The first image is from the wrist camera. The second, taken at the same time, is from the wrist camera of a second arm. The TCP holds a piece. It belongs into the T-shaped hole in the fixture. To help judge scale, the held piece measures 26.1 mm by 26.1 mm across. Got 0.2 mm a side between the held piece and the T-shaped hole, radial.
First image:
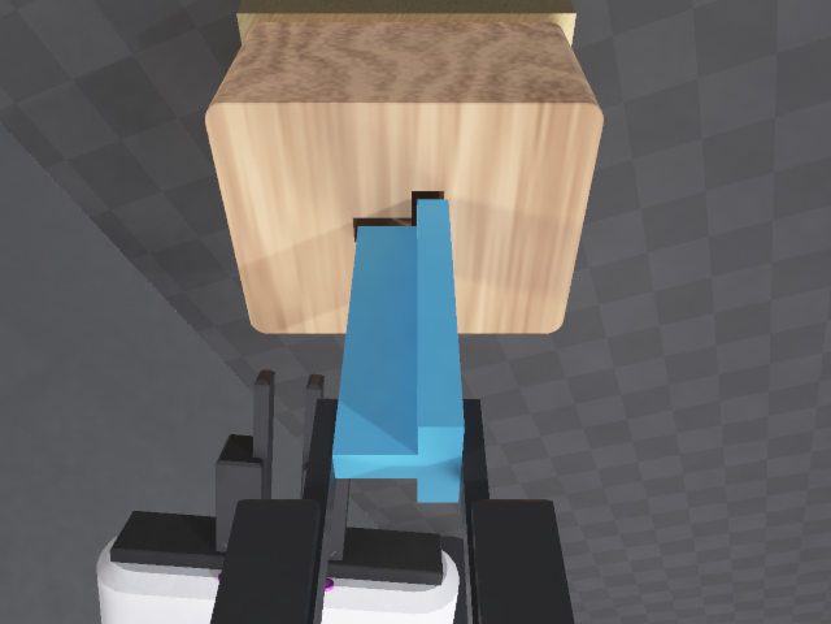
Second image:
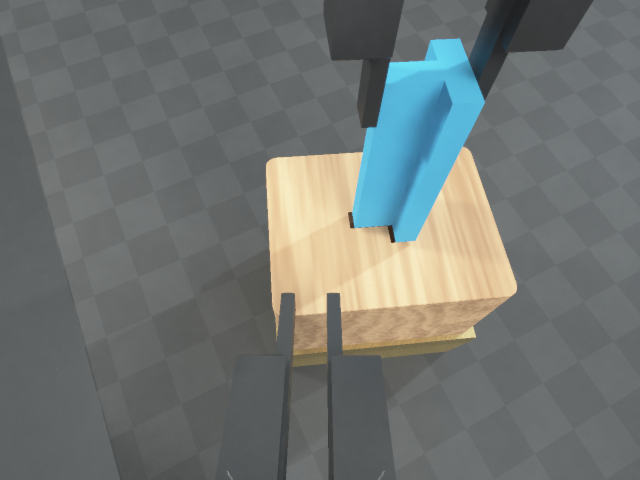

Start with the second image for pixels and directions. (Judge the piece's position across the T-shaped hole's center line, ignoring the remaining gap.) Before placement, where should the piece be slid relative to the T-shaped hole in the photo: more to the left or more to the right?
It should be slid more to the left.
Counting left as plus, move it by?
1.8 mm
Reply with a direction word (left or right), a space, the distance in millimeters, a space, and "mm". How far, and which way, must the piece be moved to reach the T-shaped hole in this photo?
left 1.8 mm
